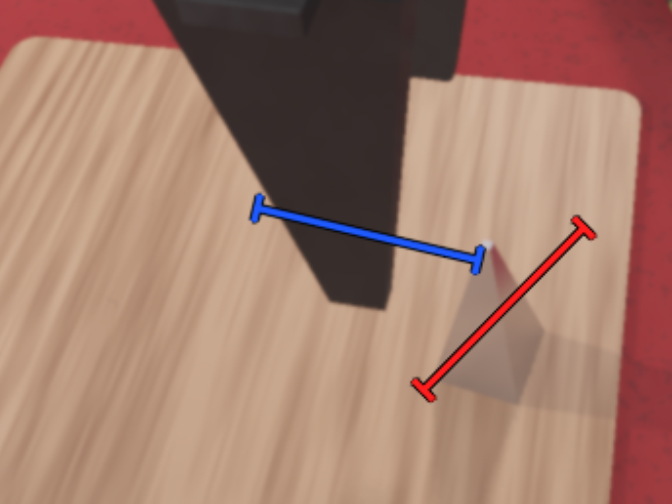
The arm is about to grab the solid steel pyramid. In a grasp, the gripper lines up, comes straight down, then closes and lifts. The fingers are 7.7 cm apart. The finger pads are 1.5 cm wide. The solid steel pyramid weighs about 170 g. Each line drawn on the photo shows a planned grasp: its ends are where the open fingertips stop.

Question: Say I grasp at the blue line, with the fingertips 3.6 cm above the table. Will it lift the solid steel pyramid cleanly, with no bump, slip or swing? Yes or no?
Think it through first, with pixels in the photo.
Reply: Open fingertips: (257, 208) and (478, 260)
Way in: a finger hits the solid steel pyramid at (477, 258).
Answer: No
